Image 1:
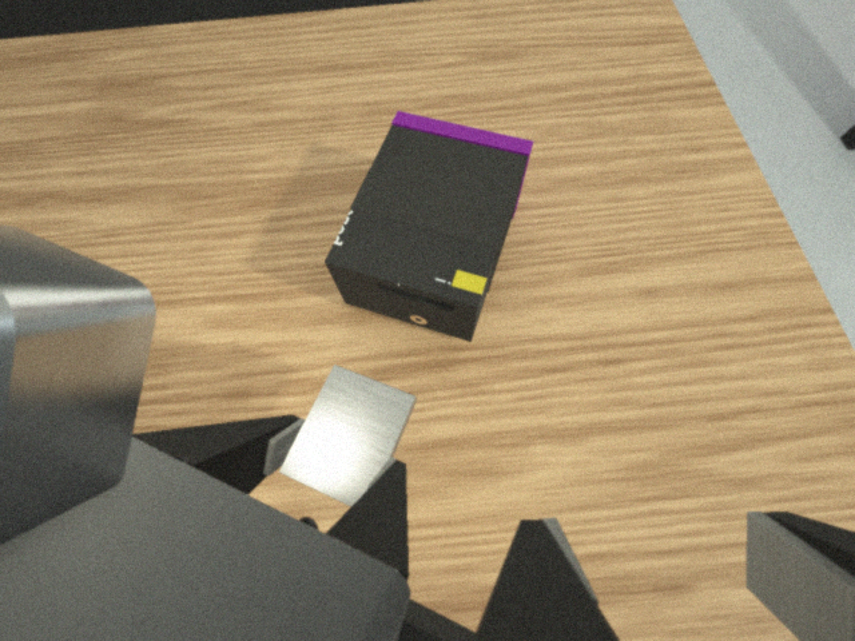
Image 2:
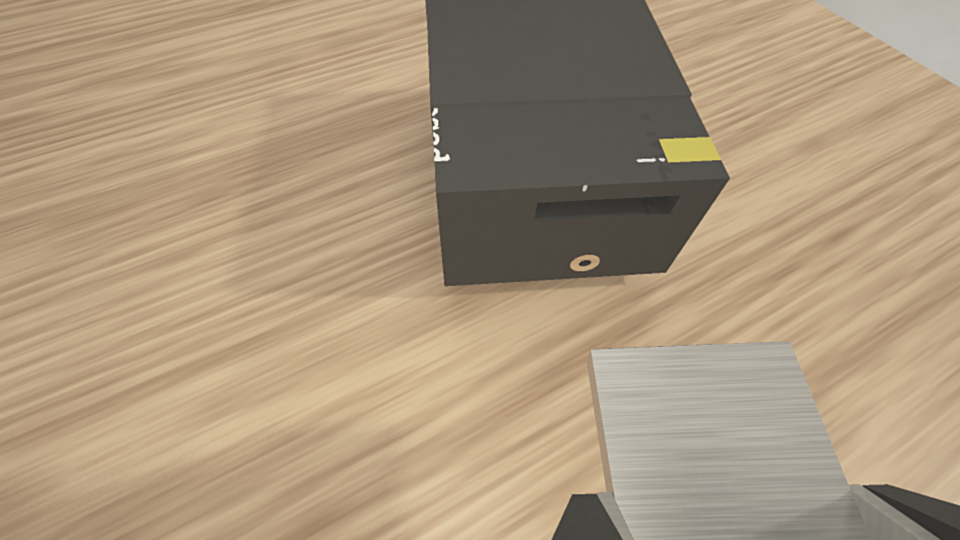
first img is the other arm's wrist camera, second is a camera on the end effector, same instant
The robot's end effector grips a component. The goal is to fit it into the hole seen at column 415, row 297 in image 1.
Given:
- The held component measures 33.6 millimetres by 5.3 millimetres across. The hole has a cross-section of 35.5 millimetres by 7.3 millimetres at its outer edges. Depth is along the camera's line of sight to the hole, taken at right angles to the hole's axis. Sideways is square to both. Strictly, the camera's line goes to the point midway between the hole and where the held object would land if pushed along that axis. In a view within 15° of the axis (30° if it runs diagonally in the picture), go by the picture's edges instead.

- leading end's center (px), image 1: (375, 381)
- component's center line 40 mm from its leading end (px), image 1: (325, 488)
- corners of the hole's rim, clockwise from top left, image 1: (377, 282), (454, 305), (453, 312), (379, 290)
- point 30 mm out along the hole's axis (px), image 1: (391, 359)
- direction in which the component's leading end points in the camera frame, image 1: [0.38, -0.85, 0.36]
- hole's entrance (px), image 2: (606, 208)
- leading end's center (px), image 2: (684, 350)
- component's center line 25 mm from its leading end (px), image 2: (728, 510)
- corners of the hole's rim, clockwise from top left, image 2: (537, 202), (680, 195), (669, 214), (533, 221)
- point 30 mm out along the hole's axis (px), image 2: (637, 316)
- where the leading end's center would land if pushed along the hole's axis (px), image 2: (623, 169)
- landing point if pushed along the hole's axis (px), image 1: (414, 283)
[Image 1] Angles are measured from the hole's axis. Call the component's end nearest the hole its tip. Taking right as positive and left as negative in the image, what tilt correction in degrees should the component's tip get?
-3°
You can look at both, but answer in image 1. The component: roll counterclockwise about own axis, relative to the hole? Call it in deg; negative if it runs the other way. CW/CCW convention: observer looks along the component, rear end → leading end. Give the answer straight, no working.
4
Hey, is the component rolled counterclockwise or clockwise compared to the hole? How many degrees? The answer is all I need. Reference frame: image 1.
counterclockwise, 4 degrees
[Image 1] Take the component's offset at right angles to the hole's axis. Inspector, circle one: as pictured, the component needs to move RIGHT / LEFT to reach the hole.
Right
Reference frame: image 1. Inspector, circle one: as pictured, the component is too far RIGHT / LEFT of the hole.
Left
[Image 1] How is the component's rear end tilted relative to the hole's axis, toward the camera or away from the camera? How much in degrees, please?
away, 1 degree
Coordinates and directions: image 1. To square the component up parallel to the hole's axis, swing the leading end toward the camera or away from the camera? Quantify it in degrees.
away, 1 degree
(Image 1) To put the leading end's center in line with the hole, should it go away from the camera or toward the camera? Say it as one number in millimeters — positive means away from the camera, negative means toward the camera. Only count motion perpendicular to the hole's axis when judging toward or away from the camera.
13.5
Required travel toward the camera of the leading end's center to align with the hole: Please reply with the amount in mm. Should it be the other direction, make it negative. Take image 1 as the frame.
-13.5
